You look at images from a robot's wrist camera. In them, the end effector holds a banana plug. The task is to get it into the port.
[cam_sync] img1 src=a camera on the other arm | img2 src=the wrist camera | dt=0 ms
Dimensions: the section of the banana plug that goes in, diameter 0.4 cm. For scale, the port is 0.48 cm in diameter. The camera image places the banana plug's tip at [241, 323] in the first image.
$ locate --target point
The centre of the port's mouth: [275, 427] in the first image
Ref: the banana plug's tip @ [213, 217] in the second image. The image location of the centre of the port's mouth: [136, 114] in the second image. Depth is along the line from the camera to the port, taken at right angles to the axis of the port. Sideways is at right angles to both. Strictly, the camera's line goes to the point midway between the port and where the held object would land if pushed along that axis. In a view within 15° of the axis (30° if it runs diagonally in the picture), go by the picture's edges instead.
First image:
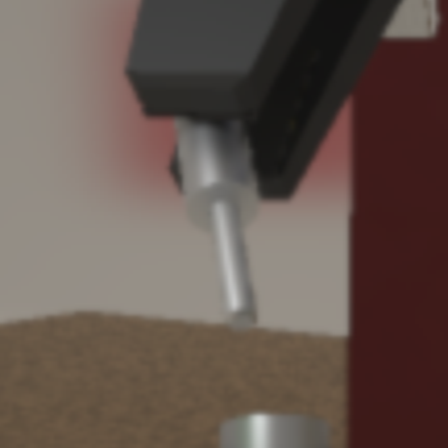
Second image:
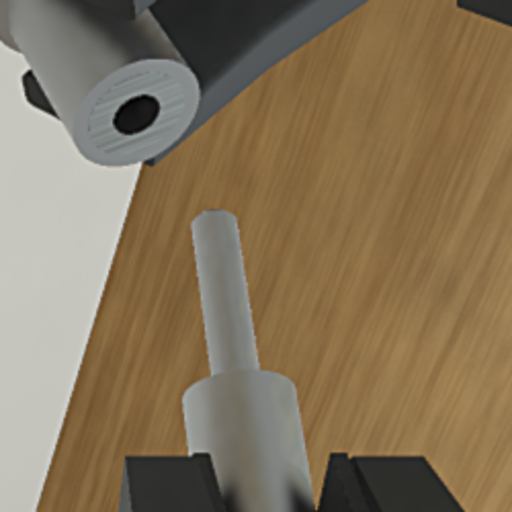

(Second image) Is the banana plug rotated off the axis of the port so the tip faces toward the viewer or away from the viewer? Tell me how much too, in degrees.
2 degrees toward
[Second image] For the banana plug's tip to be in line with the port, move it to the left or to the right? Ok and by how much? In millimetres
0.8 mm left
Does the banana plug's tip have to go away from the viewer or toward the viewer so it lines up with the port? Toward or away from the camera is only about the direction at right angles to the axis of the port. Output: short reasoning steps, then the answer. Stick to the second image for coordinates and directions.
The second image: tip at [213, 217], port at [136, 114]
The first image: tip at [241, 323], port at [275, 427]
Let g be the gap along the axis, d the offset away from the second image's camera, and s the offset to the right in the second image
s ≈ 0.8 mm
In the second image it looks 11.5 mm out along the axis: 0.73 g + 0.69 d = 11.5
In the first image it looks -3.8 mm across the axis (right is positive): -0.95 d + 0.3 s = -3.8
Solving: g = 11.7 mm, d = 4.3 mm
Answer: toward
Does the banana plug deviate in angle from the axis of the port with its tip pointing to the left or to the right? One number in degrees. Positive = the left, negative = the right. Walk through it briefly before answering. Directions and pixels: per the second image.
Tip at [213, 217]
20 mm back along its center line: [241, 417]
If it were straight, that would be at [319, 382]
The difference has a component of 84.8 px to the left
At about 12.47 px/mm, that's 84.8 / 12.47 = 6.8 mm
Its back end leans asin(6.8 / 20) = 20° that way, so its tip points to the right
Answer: -20
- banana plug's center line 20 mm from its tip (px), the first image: [221, 197]
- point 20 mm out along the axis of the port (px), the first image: [274, 263]
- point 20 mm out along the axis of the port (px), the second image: [229, 260]
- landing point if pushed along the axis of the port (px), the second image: [160, 135]
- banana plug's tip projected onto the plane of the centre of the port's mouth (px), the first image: [241, 423]
